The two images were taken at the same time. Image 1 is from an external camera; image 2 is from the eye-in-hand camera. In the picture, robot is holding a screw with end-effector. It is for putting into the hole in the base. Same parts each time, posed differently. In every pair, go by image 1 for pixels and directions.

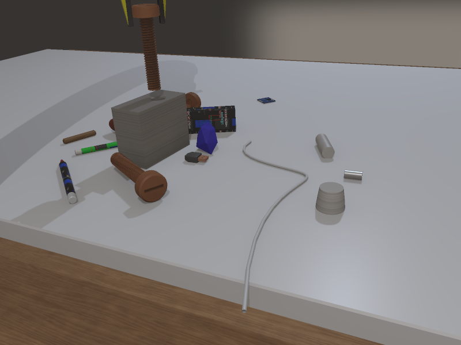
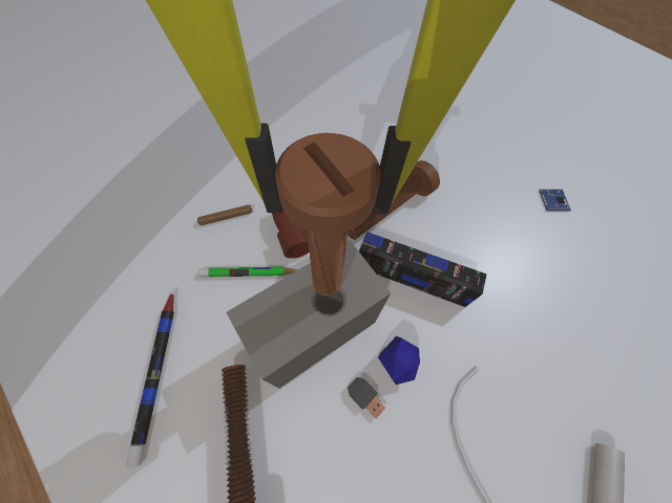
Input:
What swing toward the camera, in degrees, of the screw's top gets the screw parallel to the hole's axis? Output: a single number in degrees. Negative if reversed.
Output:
-0.8
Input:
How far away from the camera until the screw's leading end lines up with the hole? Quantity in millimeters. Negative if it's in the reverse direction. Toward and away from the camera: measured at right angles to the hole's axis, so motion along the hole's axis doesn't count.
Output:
-7
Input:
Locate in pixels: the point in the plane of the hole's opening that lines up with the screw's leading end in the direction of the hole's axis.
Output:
(155, 97)
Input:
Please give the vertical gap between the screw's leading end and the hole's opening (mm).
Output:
12 mm

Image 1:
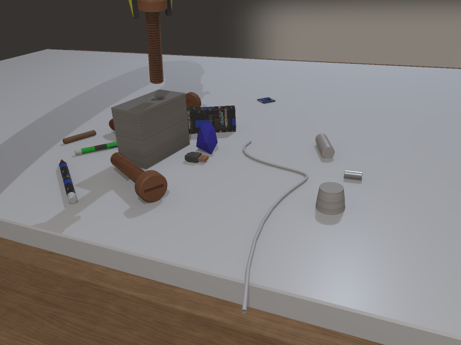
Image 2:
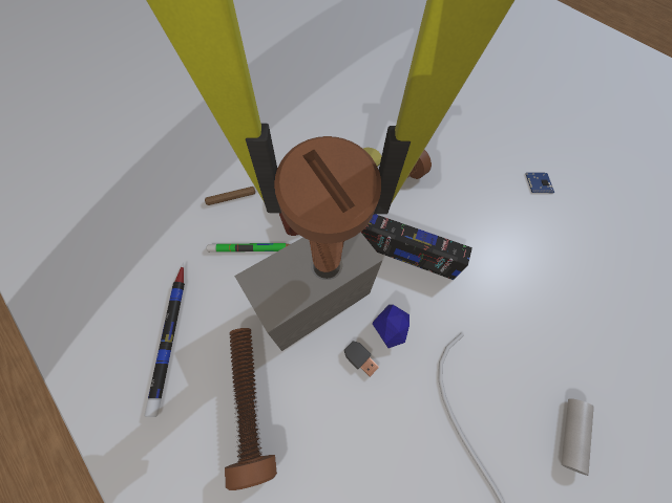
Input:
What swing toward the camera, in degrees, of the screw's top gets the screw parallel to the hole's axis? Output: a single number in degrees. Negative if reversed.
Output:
-10.4
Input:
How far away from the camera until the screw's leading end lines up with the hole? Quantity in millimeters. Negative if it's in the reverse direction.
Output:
+6
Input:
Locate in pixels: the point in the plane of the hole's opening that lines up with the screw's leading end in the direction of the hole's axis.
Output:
(158, 99)
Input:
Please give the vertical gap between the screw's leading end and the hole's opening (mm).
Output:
27 mm

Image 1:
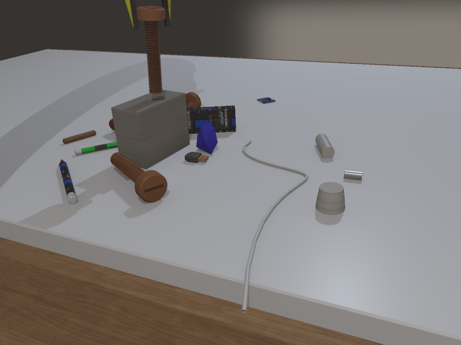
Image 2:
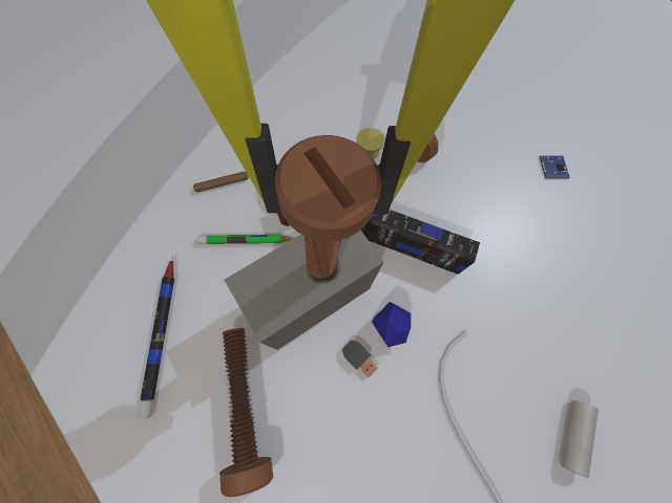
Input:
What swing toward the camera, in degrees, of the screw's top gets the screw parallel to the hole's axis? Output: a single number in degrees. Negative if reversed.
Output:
-1.9
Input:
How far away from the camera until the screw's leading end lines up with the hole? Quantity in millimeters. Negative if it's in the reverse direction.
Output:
+2
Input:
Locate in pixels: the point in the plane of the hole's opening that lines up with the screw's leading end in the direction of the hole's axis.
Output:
(156, 98)
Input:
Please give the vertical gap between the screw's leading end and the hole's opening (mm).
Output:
10 mm

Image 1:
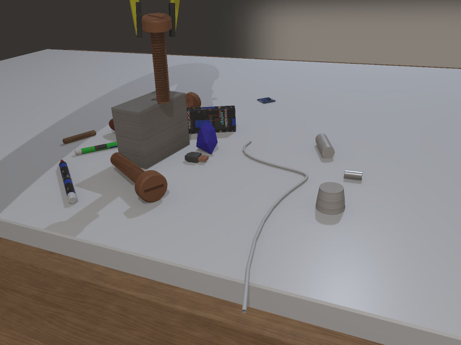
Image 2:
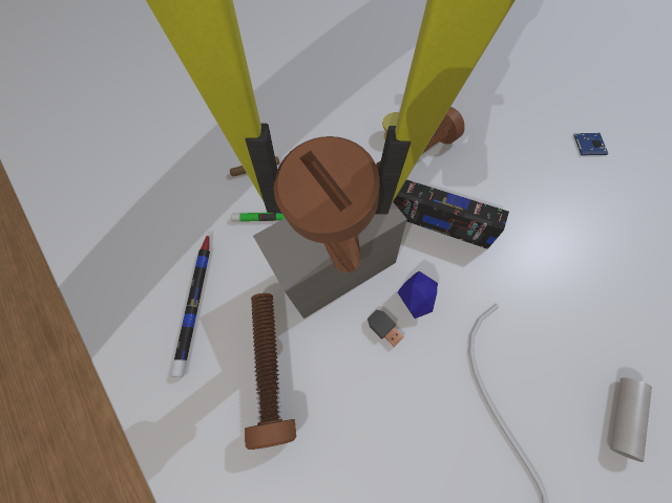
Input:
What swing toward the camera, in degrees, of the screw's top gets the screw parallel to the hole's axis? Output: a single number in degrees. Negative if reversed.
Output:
-9.3
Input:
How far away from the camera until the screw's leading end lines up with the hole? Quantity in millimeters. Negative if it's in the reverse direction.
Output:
+28
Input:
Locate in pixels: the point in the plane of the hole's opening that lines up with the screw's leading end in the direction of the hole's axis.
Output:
(163, 103)
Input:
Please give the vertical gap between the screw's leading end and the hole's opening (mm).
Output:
4 mm

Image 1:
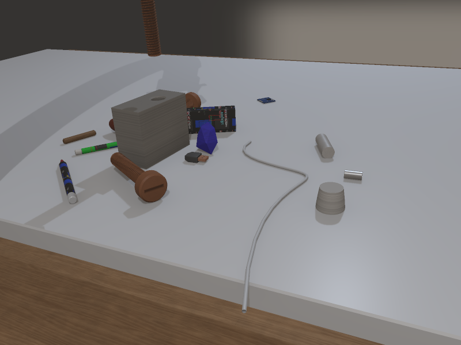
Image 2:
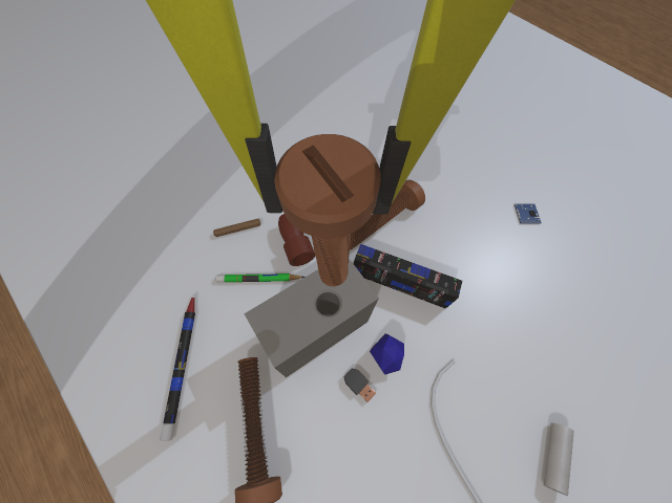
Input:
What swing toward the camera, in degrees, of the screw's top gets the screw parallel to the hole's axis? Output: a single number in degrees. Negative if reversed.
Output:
-5.2
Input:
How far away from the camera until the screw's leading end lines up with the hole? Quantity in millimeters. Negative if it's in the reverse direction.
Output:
-3
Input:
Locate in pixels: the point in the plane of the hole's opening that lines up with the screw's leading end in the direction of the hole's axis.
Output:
(159, 97)
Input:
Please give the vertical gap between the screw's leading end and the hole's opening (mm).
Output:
63 mm
